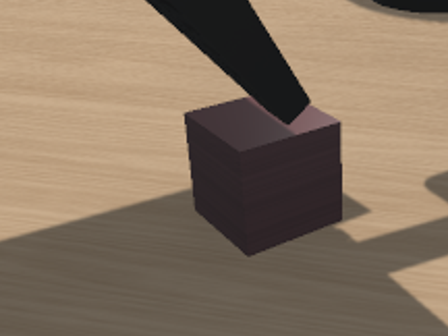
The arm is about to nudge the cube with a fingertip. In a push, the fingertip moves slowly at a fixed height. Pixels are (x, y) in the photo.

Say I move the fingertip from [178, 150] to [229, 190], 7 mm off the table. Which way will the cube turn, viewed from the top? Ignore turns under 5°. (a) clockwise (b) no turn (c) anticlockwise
c
